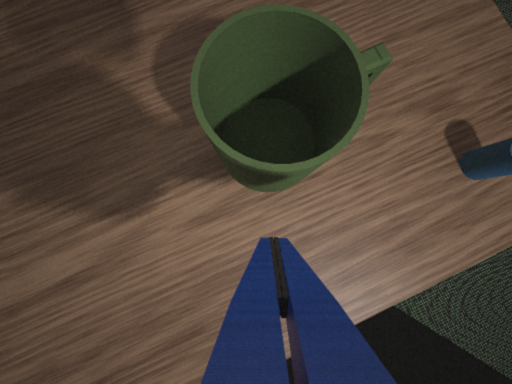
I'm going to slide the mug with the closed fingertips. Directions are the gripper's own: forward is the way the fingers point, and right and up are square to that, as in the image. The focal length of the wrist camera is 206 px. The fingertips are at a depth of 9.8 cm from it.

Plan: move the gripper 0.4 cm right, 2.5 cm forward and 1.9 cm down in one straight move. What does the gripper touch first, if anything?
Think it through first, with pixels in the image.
Path of the gripper's tip: (273, 245) to (275, 246)
Height above the table: 7.1 cm to 4.0 cm
Nothing is in the way.
Answer: Nothing
